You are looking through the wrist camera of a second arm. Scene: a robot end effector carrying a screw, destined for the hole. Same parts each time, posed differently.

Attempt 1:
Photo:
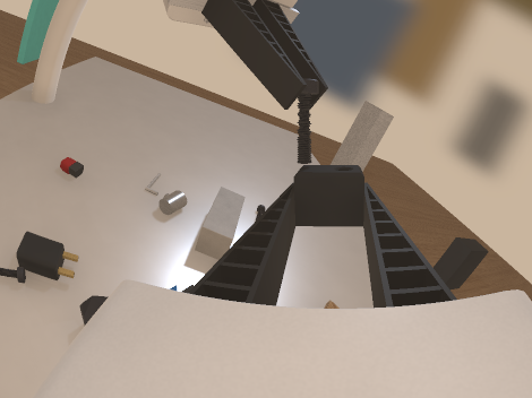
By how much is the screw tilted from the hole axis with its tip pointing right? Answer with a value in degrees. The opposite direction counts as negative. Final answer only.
0
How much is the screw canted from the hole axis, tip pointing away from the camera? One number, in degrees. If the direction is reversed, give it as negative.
0
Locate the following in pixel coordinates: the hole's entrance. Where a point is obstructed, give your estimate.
[343, 168]

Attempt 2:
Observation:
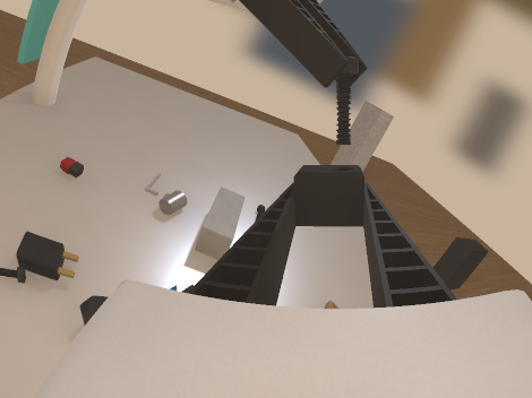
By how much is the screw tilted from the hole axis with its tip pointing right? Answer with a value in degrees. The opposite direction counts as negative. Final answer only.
0
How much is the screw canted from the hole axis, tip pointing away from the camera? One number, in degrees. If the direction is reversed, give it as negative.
0
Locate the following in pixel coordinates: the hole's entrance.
[343, 168]

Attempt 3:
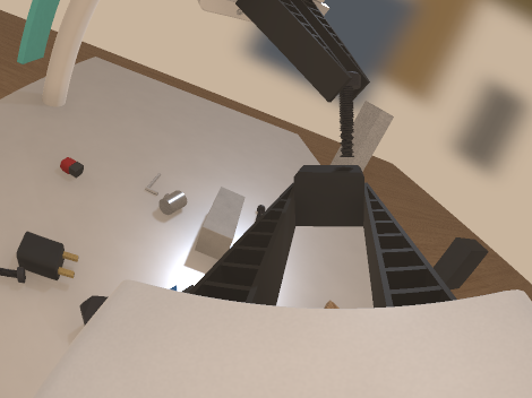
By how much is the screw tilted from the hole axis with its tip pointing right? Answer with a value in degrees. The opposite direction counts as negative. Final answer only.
+1
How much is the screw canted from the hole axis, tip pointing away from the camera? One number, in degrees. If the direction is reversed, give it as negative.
-6
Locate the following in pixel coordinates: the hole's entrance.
[343, 168]

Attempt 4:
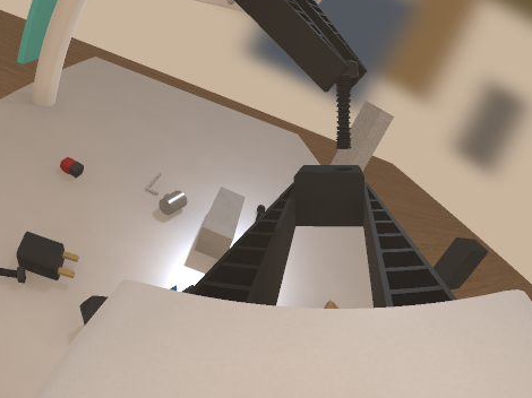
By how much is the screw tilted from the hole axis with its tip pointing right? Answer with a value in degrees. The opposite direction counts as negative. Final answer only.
0
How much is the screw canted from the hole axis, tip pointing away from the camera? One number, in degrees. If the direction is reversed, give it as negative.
0
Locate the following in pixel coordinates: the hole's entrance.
[343, 168]

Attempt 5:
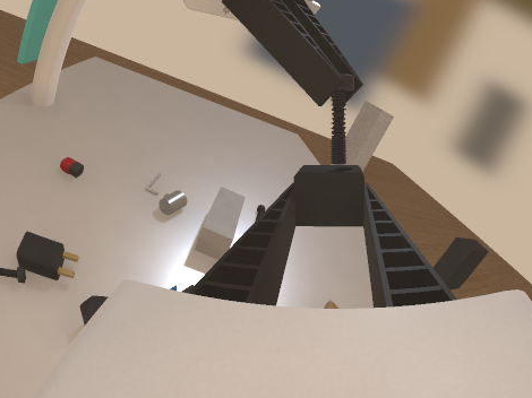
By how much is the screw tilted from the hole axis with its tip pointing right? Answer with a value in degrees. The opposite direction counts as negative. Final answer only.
0
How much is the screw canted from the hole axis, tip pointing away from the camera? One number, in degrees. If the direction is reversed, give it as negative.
0
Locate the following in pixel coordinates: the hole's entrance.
[343, 168]

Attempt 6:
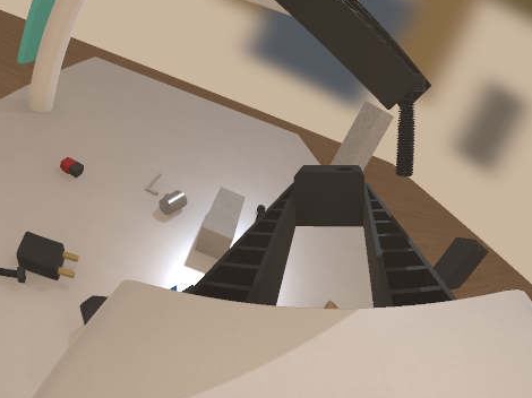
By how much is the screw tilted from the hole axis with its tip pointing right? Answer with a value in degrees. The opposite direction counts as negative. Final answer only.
-1
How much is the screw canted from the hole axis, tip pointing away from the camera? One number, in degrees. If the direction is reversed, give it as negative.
+3
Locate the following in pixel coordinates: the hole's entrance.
[343, 168]

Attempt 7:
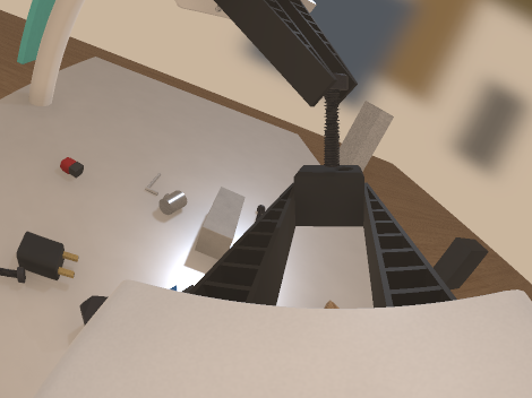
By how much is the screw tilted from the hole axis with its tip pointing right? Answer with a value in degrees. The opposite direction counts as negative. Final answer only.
0
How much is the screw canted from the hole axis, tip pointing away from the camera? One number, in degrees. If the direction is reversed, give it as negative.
+1
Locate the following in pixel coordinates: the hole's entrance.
[343, 168]

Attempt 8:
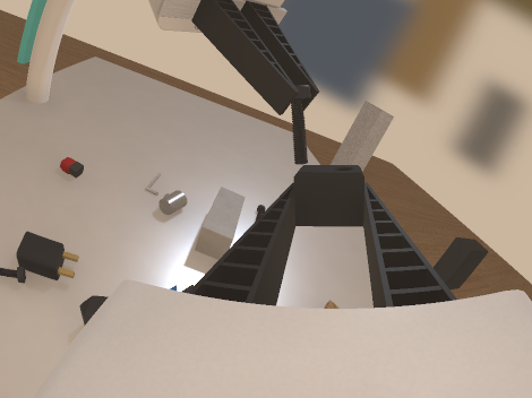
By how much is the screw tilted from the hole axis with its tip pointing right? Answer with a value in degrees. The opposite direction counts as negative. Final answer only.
+3
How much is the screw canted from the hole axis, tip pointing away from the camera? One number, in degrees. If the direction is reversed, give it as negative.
+4
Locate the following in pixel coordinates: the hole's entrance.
[343, 168]
